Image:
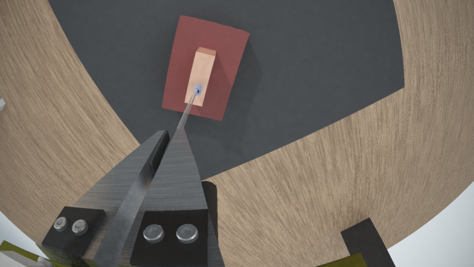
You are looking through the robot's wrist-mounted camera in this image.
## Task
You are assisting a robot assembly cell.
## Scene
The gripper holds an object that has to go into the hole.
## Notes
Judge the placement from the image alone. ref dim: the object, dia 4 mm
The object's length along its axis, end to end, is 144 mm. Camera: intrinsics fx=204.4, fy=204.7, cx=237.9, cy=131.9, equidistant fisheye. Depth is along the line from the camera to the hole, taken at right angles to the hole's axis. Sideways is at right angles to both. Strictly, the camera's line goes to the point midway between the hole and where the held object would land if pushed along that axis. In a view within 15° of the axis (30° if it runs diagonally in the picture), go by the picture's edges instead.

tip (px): (195, 90)
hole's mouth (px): (197, 91)
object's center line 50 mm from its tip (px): (190, 103)
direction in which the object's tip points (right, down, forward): [-0.10, -0.42, 0.90]
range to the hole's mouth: 24.7 cm
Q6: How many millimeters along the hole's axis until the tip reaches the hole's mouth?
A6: Can't tell exactly from this far: about 0 to 20 mm. A closer look would help.
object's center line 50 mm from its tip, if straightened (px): (190, 109)
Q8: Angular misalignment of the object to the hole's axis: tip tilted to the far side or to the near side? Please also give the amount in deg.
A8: far side, 6°
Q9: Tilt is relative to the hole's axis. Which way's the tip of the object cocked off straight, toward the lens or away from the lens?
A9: Away
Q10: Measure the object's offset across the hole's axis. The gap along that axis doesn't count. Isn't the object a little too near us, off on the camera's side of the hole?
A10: Yes
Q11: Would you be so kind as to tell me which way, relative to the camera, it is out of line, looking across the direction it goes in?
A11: Toward the camera
